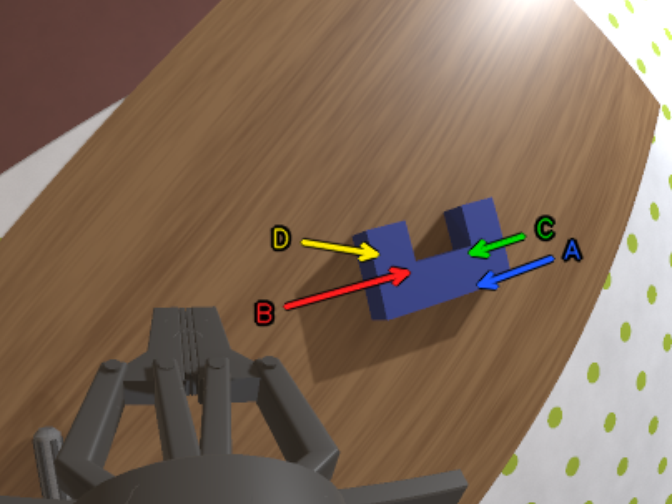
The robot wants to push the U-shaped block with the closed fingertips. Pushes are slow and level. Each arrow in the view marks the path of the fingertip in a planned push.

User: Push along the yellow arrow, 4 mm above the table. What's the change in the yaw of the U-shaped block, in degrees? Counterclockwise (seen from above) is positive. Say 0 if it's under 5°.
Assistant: 0

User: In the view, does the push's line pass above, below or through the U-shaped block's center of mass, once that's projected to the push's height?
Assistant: Through it

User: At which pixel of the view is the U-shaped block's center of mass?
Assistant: (437, 263)

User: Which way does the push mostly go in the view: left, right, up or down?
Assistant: right

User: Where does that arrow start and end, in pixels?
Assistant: From (303, 242) to (375, 254)
